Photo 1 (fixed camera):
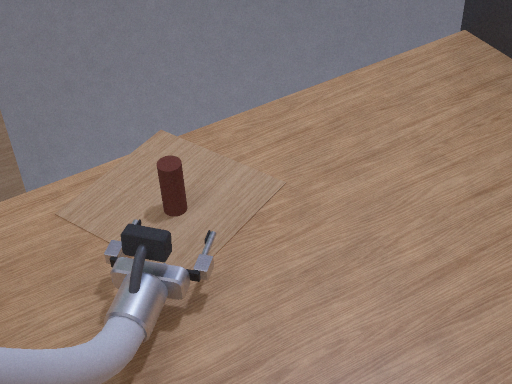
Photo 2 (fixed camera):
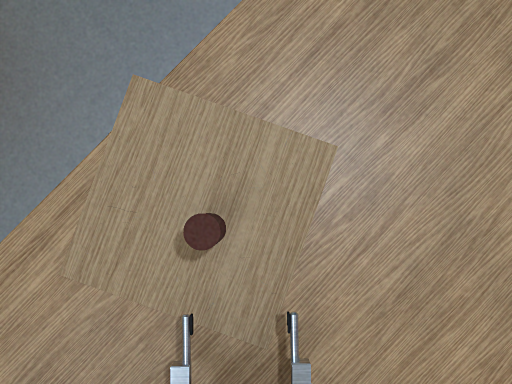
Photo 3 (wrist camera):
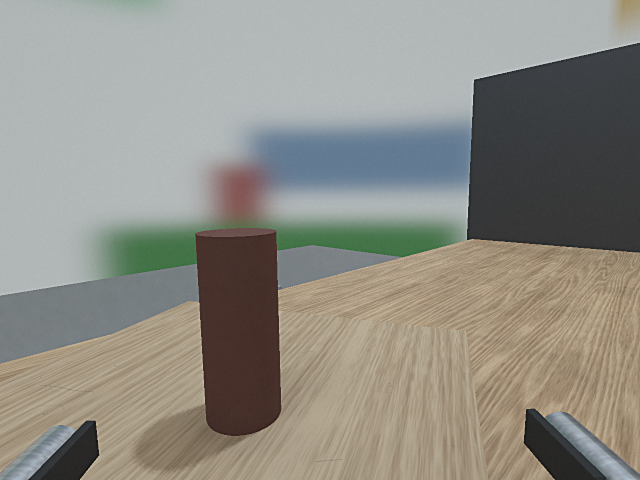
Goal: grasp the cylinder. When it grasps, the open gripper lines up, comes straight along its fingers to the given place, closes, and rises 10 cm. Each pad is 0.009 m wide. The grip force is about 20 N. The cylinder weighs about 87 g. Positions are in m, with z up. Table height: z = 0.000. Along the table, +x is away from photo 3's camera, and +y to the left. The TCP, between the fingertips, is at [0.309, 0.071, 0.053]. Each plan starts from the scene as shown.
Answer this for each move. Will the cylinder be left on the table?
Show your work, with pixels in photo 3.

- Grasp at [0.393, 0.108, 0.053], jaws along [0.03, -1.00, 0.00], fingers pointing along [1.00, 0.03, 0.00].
Open fingertips: [130, 315] and [345, 310]
Their height above the table: 0.053 m
Way in: clear.
The fingers overlap it by 0.015 m from their tips.
Width at the pads: 0.035 m
Once gripped, the pads press on it about 15° from head-on.
Weight: about 87 g
Center of mass: [240, 324]
The pads can hold that.
Answer: No.

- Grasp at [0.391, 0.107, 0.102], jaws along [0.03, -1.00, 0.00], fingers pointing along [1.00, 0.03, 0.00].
Open fingertips: [121, 210] and [347, 207]
Their height above the table: 0.102 m
Way in: clear.
Between the pads: nothing. They close 0.006 m to the side of it.
Answer: Yes.

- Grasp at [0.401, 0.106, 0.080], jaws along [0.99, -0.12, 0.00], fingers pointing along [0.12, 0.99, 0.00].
Open fingertips: [196, 278] and [271, 239]
Their height above the table: 0.080 m
Way in: clear.
The fingers overlap it by 0.016 m from their tips.
Width at the pads: 0.036 m
Once gripped, the pads press on it about 10° from head-on.
Weight: about 87 g
Center of mass: [240, 324]
The pads can hold that.
Answer: No.

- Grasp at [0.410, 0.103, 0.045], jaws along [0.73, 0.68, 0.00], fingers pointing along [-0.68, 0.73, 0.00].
Open fingertips: [211, 296] and [321, 346]
Their height above the table: 0.045 m
Way in: clear.
The fingers overlap it by 0.006 m from their tips.
They only catch its edge, so the first finger pushes it aside.
Answer: Yes.

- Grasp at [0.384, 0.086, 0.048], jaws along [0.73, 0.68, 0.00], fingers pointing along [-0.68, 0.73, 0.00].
Open fingertips: [229, 304] and [372, 369]
Their height above the table: 0.048 m
Way in: clear.
The fingers overlap it by 0.011 m from their tips.
They only catch its edge, so the first finger pushes it aside.
Answer: Yes.
